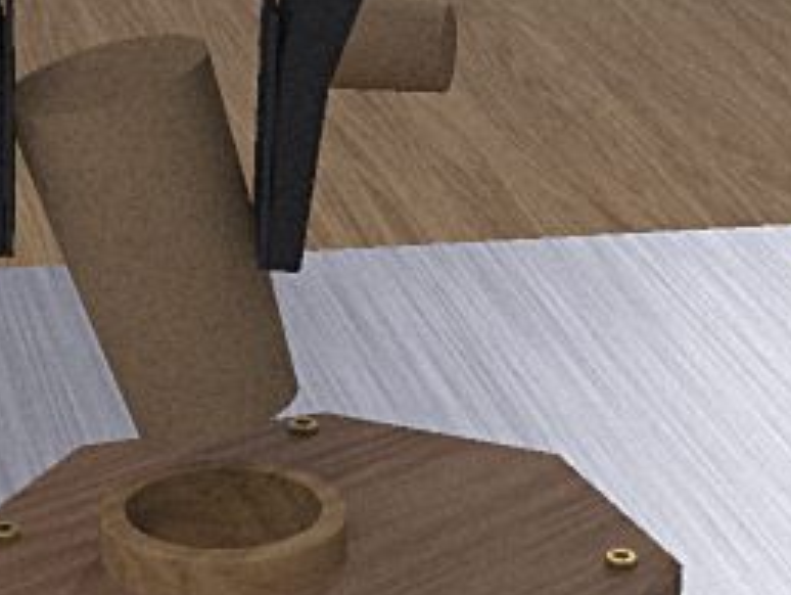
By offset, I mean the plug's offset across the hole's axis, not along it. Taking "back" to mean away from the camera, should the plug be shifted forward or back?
forward
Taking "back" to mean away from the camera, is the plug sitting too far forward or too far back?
too far back
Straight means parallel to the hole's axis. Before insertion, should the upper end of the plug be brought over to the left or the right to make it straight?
right
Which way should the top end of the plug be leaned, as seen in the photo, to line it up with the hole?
Right
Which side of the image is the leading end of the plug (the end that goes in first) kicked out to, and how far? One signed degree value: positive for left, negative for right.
-15°
